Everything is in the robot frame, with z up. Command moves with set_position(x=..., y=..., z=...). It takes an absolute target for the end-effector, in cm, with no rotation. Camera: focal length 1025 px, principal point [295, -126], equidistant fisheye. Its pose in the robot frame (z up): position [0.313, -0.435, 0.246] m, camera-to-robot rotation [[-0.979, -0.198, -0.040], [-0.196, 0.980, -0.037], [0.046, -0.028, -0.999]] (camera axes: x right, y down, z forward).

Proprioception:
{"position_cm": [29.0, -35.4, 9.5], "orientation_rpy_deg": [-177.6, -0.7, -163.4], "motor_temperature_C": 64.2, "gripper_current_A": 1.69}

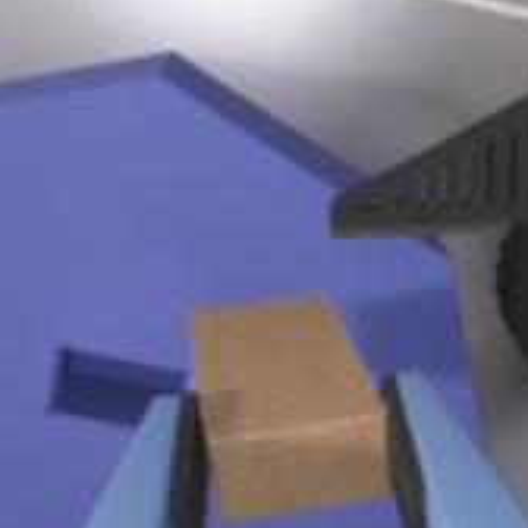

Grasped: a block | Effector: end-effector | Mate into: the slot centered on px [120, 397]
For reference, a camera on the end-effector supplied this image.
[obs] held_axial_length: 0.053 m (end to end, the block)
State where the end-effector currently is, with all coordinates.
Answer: [29.0, -35.4, 9.5]
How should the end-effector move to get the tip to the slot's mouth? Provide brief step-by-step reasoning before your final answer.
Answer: Now at [29.0, -35.4, 9.5]
Move by [2.6, 2.9, -1.7]
x: 29.0 + 2.6 = 31.6
y: -35.4 + 2.9 = -32.5
z: 9.5 - 1.7 = 7.8
Answer: set_position(x=31.6, y=-32.5, z=7.8)
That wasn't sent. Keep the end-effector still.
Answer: set_position(x=29.0, y=-35.4, z=9.5)
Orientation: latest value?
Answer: [-177.6, -0.7, -163.4]
